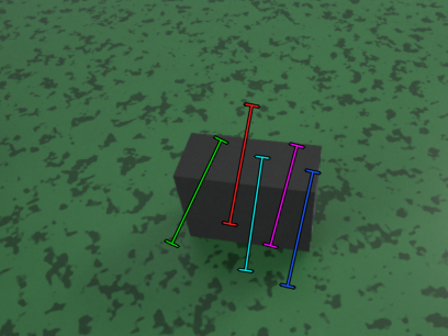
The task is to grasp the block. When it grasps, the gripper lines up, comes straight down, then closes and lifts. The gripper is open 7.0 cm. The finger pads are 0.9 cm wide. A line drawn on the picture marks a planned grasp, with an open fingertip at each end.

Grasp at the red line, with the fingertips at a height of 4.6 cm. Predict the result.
The fingers miss it, and close on air.
